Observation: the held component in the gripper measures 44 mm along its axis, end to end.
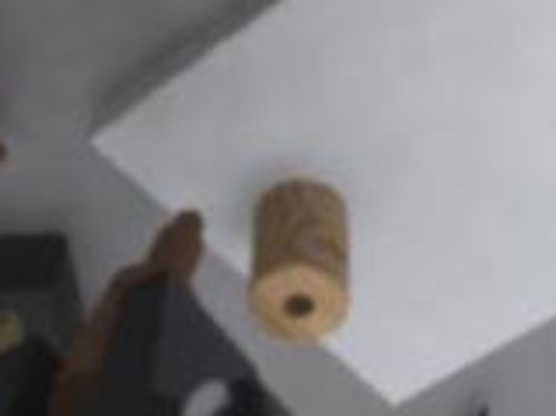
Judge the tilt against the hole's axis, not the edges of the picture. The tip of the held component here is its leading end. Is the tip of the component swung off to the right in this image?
Yes.

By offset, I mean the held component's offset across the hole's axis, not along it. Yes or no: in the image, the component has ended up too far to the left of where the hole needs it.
Yes

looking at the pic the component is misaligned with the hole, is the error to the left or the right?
to the left

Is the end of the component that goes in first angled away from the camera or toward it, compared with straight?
away

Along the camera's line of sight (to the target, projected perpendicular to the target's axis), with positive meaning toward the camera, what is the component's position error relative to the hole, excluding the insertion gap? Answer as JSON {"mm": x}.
{"mm": 21.6}
